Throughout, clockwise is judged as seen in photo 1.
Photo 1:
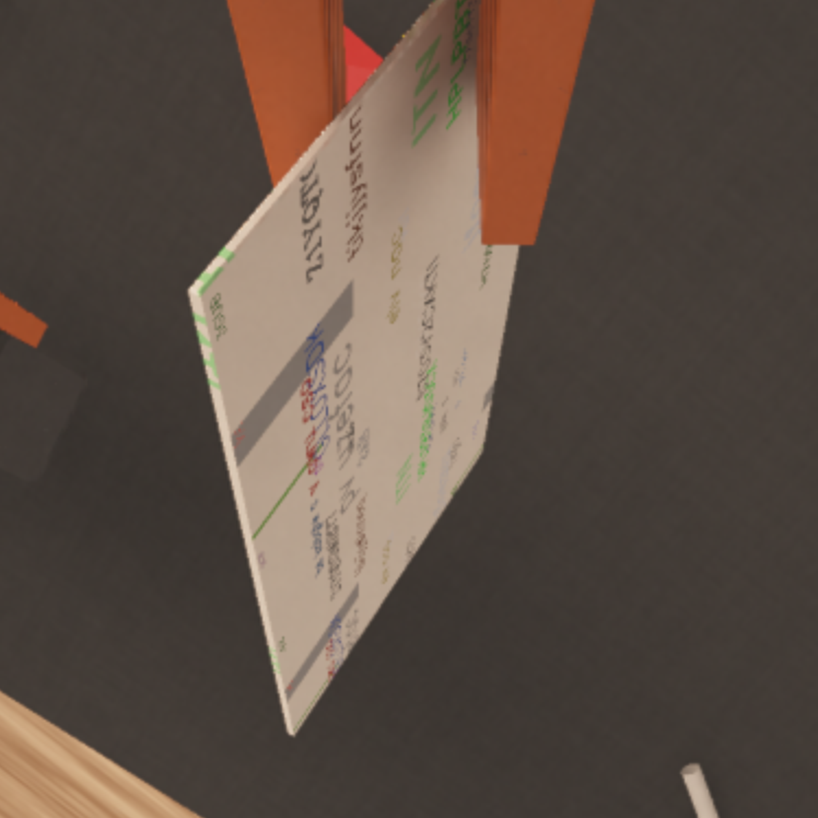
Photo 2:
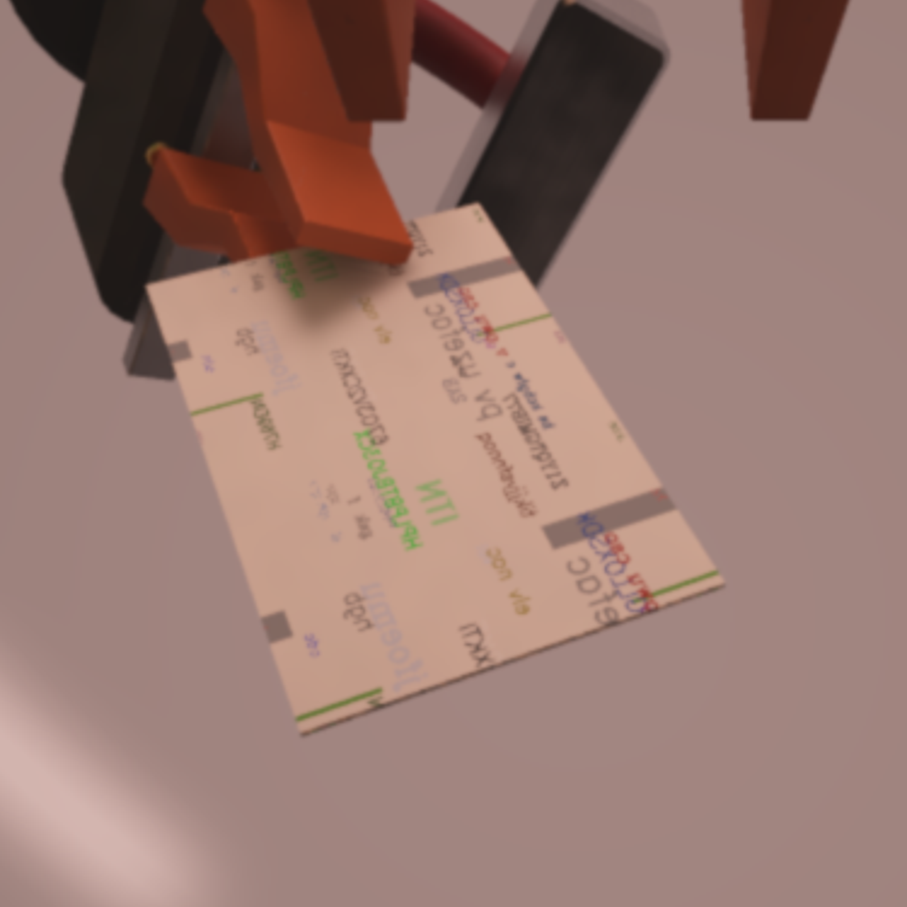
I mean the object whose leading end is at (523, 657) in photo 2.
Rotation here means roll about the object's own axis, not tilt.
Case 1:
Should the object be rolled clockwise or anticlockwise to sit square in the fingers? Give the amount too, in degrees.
anticlockwise, 30°
